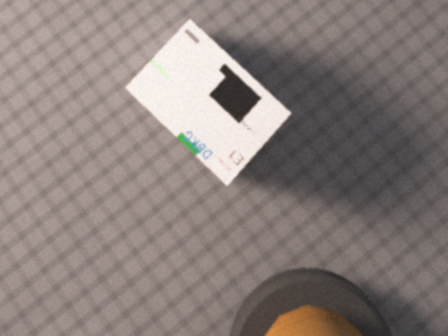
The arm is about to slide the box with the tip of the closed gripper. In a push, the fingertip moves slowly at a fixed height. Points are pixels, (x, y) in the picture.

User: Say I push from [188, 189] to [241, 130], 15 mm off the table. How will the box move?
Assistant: It slides, and turns counterclockwise by about 40° (seen from above).
